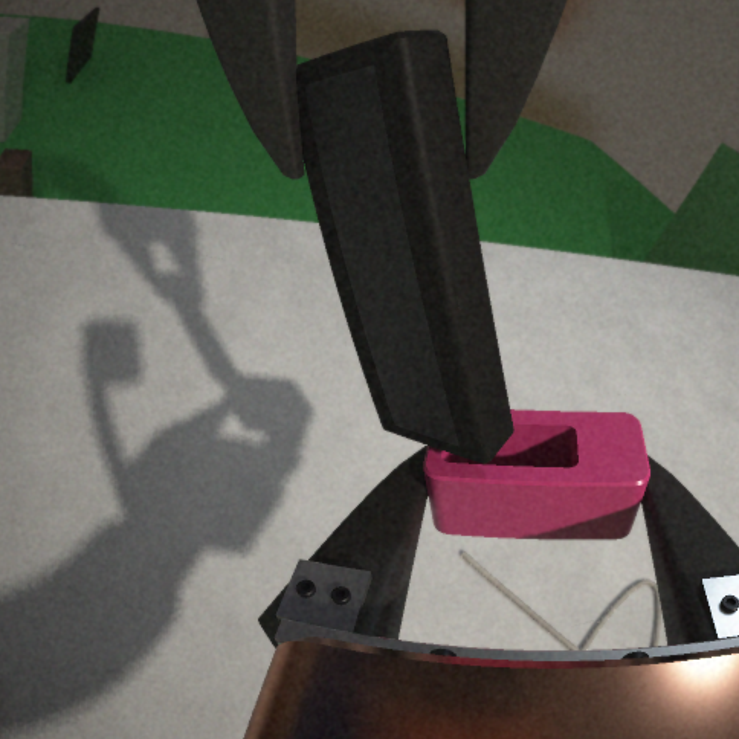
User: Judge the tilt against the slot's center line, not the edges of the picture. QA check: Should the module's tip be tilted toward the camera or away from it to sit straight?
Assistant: The tip should be tilted 8° away from the camera.
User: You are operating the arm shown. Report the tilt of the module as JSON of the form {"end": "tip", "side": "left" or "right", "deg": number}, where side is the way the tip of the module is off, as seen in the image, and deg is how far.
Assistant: {"end": "tip", "side": "right", "deg": 9}
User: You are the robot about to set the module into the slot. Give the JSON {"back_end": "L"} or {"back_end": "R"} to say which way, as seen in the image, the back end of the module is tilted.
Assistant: {"back_end": "L"}
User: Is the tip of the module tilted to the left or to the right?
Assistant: The tip is tilted to the right.
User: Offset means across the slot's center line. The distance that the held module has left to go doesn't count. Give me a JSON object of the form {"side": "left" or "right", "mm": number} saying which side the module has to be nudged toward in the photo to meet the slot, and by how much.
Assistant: {"side": "right", "mm": 17}
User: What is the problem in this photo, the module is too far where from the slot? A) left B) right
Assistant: A
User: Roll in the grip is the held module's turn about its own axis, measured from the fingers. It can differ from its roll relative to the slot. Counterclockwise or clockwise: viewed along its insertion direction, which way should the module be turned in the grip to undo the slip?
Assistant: It should be turned counterclockwise in the grip.
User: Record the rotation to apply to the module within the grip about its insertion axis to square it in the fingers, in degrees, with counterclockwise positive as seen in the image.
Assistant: +27°
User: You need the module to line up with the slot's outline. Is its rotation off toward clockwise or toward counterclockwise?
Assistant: It's off toward clockwise.
